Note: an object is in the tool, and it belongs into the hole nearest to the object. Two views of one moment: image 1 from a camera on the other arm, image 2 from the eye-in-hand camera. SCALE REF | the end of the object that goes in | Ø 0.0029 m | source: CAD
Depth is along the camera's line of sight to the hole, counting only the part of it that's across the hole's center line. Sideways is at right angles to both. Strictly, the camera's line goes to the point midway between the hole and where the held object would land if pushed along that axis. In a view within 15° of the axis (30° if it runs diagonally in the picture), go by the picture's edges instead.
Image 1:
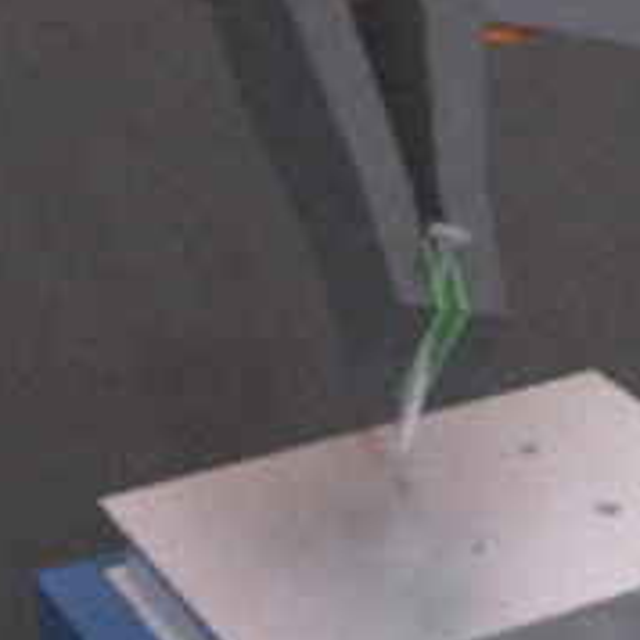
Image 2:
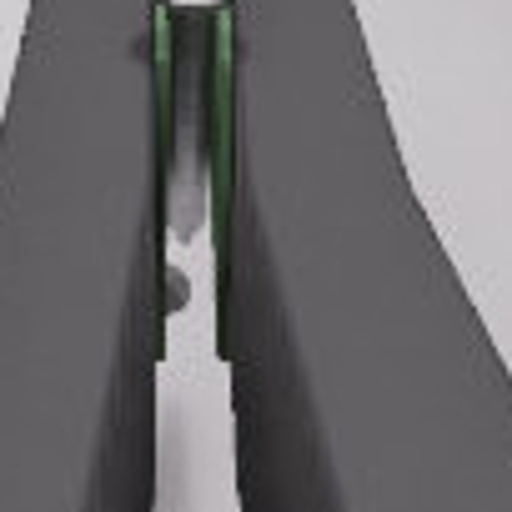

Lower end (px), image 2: (185, 243)
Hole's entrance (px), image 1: (398, 484)
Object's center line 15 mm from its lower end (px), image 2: (188, 128)
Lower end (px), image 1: (398, 455)
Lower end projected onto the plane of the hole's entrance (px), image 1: (399, 485)
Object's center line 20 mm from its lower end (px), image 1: (429, 324)
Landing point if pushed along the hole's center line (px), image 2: (163, 281)
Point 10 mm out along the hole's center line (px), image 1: (397, 422)
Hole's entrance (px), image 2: (163, 287)
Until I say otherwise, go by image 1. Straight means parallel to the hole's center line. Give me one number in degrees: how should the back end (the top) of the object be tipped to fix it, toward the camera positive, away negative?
+9°
